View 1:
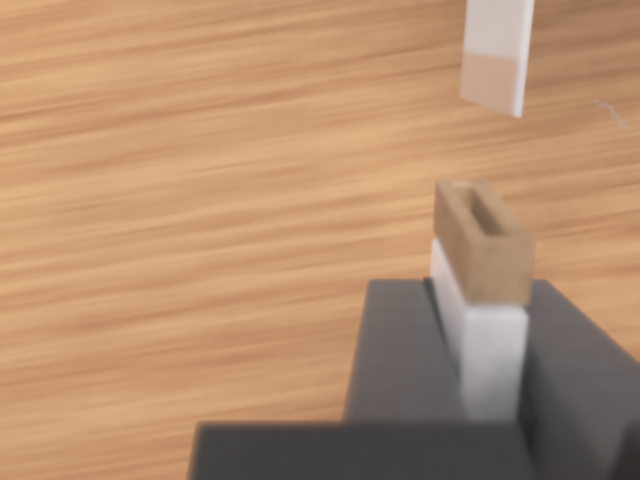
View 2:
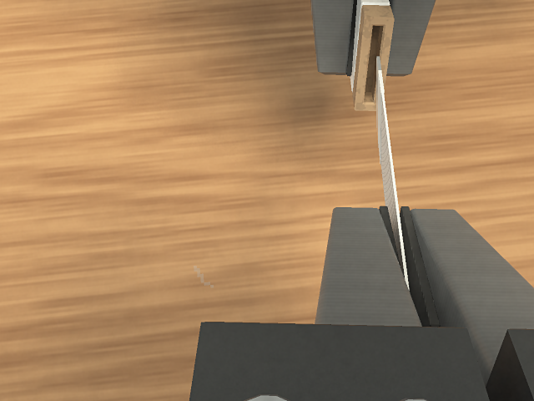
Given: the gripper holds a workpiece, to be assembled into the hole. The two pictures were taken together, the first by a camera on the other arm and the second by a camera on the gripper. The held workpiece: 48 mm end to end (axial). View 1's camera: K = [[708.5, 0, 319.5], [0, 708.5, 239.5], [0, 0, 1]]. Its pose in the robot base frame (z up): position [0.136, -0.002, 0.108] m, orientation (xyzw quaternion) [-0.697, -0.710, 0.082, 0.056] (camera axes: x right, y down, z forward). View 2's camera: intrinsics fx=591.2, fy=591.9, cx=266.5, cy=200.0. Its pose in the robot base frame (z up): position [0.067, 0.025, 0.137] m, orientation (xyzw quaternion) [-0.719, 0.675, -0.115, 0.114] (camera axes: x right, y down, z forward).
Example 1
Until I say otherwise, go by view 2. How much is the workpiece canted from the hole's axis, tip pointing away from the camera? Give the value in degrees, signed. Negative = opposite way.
-3
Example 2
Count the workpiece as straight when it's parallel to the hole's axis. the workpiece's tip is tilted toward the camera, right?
yes
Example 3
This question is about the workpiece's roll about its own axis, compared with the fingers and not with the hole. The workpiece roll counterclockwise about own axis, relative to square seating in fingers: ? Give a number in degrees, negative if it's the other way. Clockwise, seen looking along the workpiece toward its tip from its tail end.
7
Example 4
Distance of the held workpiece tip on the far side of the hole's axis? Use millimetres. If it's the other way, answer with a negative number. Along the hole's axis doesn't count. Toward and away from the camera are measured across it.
0.3
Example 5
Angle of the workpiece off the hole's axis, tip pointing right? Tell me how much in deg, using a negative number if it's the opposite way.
2
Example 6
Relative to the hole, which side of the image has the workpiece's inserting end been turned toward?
Right
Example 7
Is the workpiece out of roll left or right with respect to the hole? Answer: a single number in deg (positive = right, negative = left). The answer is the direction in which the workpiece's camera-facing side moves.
-7
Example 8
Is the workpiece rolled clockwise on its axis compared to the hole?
No
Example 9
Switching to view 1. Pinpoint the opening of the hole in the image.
(479, 206)
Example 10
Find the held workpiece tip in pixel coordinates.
(486, 106)
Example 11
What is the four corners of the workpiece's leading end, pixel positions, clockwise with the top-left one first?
(459, 97), (464, 98), (520, 116), (514, 116)
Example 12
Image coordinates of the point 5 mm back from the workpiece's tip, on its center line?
(493, 41)
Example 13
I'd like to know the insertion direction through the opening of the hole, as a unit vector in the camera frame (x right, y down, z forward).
[0.00, 0.94, 0.35]
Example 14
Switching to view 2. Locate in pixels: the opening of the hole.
(373, 66)
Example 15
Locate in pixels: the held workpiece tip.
(377, 92)
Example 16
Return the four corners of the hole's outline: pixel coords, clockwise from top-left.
(372, 26), (383, 26), (373, 103), (363, 103)
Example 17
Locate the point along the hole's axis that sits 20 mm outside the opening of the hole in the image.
(386, 131)
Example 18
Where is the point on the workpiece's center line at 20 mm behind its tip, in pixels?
(387, 174)
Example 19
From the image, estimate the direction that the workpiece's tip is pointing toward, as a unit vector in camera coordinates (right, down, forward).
[0.07, -0.68, 0.73]
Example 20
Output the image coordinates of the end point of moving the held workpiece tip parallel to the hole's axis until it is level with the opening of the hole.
(373, 68)
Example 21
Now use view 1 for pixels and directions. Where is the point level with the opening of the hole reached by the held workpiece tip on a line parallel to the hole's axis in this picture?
(478, 205)
